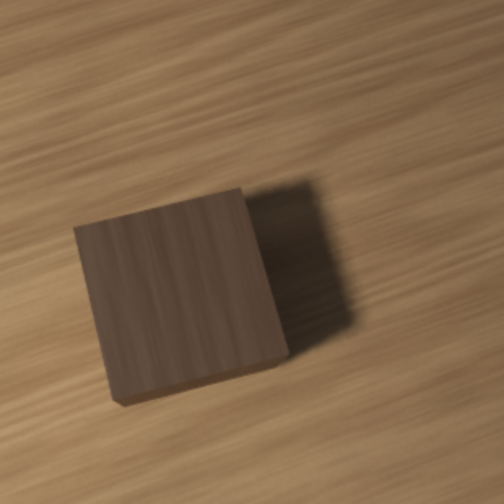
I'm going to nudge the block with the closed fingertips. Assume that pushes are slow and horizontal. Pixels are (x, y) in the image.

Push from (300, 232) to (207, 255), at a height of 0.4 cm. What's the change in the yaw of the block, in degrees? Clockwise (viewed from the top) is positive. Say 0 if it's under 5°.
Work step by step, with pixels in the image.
In the image, it goes mostly left.
The center of mass is at (180, 301). Projected to the push's height, it's at (181, 308).
The push's line passes above the center of mass.
Pushing left, above the center of mass, turns it counterclockwise.
Answer: -10
